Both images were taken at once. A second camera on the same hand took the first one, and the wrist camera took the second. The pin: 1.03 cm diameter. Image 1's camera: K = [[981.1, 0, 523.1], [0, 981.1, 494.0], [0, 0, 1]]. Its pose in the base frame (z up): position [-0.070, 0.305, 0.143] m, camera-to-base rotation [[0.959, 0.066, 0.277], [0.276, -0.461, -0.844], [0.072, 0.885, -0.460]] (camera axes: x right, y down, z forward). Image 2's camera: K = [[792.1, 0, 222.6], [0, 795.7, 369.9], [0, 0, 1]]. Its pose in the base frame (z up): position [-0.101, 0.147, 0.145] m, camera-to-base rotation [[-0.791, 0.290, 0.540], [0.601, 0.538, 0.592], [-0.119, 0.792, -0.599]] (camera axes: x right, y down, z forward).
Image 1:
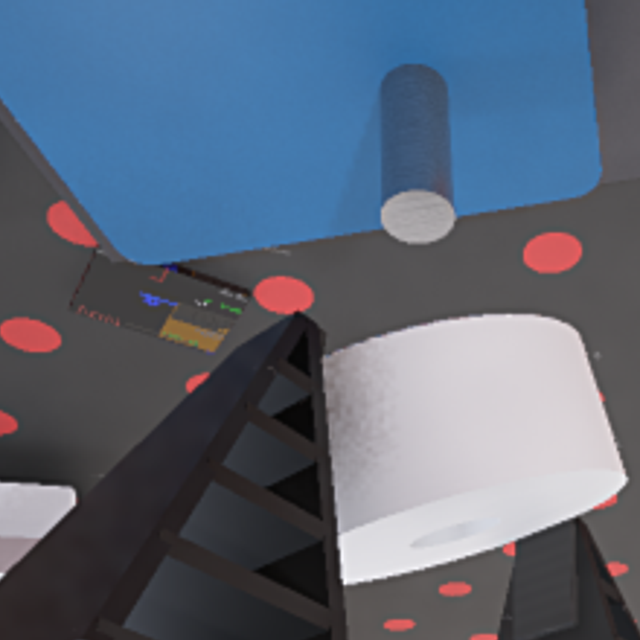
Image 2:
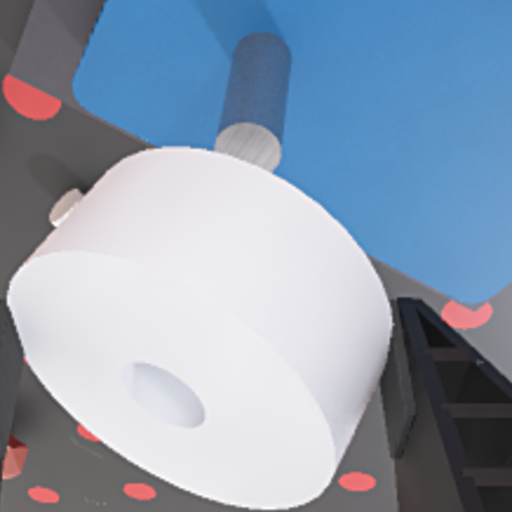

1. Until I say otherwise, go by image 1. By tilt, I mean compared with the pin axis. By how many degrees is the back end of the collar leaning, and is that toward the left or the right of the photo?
14°, toward the right.
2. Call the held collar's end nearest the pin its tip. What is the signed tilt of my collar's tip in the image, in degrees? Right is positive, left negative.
-14°
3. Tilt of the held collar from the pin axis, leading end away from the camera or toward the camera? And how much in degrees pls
toward, 15 degrees
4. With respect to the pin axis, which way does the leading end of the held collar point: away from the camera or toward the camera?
toward
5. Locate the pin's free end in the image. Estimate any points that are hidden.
(418, 217)
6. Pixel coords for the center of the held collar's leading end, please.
(414, 393)
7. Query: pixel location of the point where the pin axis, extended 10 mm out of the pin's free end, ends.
(419, 273)
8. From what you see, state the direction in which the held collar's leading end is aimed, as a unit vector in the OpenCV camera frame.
[-0.29, -0.94, 0.18]
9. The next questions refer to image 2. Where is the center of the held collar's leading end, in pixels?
(233, 291)
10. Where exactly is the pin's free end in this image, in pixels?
(247, 151)
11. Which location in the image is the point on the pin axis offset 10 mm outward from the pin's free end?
(240, 194)
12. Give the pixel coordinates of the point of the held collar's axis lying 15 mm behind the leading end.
(177, 374)
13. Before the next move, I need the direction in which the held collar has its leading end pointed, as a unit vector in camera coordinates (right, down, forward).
[0.46, -0.72, 0.52]
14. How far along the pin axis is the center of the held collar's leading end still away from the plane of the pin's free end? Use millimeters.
29.4 mm
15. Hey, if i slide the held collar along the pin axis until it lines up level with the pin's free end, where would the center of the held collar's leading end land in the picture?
(254, 149)
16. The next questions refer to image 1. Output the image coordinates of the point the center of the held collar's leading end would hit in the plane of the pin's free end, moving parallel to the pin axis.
(409, 215)
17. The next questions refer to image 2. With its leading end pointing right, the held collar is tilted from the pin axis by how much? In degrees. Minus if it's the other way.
20
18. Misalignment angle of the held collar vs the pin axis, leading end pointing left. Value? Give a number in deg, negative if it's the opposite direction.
-20
